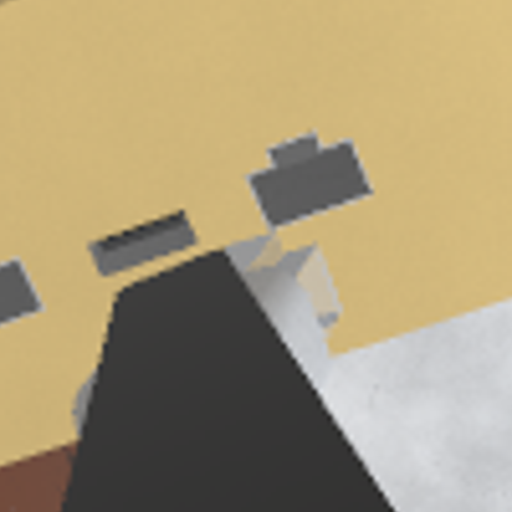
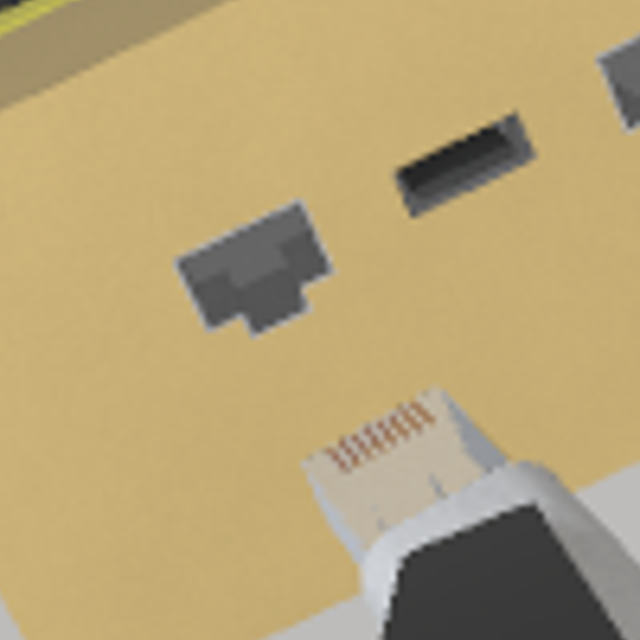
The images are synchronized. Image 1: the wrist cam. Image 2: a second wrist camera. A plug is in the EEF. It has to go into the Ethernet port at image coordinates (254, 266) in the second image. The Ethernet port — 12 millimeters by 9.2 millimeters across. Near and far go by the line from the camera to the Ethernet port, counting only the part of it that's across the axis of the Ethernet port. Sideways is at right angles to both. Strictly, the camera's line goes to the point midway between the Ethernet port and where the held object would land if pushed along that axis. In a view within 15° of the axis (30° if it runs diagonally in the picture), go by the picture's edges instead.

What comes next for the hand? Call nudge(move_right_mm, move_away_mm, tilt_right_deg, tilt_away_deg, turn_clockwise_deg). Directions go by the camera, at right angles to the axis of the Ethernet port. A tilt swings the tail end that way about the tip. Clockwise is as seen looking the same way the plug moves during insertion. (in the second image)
nudge(-3.0, -6.9, -8, -14, 0)
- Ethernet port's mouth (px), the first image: [309, 184]
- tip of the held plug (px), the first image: [271, 292]
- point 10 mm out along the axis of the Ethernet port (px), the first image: [314, 223]
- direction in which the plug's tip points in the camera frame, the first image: [0.34, -0.23, 0.91]
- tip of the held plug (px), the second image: [383, 455]
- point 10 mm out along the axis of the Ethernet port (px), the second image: [267, 297]
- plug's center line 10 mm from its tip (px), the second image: [438, 523]
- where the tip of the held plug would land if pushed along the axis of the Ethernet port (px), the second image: [316, 320]
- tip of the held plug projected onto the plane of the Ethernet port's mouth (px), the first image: [262, 141]

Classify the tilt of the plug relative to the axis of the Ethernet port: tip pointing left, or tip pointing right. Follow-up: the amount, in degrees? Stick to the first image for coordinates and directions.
Unclear from this view: probably between 3.0 deg left and 25.0 deg right. A closer look or another angle would help.

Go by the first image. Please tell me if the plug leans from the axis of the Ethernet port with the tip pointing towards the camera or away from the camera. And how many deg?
Can't tell exactly from this view: somewhere between 7.0 deg away and 35.0 deg away. A closer look or another angle would help.

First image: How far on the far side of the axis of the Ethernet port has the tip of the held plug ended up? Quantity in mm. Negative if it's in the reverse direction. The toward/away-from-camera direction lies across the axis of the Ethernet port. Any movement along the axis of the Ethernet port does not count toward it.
-6

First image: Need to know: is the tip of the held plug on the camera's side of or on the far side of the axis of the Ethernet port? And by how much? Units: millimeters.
camera's side, 6 mm
